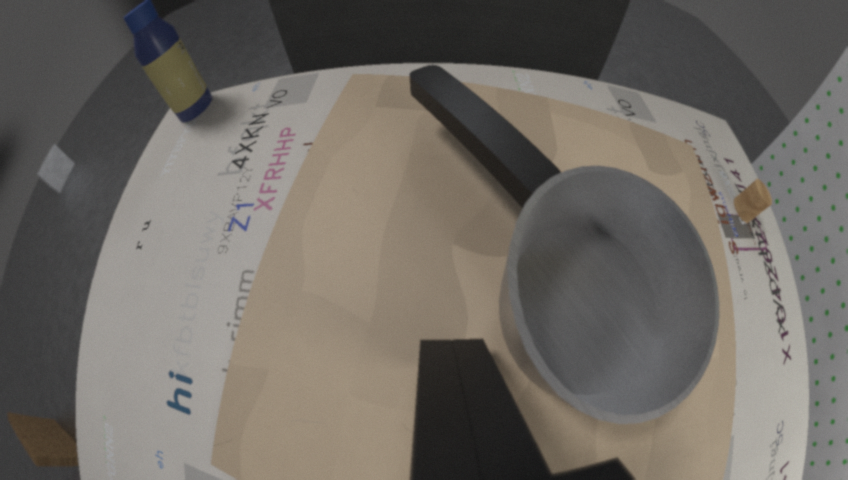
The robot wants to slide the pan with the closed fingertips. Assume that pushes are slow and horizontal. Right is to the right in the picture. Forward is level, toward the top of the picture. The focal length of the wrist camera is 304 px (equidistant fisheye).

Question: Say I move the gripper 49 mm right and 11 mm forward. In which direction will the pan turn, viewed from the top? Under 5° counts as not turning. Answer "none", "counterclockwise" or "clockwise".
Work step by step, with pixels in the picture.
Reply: The push goes from (451, 357) to (550, 327).
In the picture, it goes mostly right.
The center of mass is at (593, 284). Projected to the push's height, it's at (584, 289).
The push's line passes below the center of mass.
Pushing right, below the center of mass, turns it counterclockwise.
Answer: counterclockwise

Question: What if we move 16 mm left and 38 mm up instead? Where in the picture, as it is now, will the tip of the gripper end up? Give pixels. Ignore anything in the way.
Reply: (411, 351)
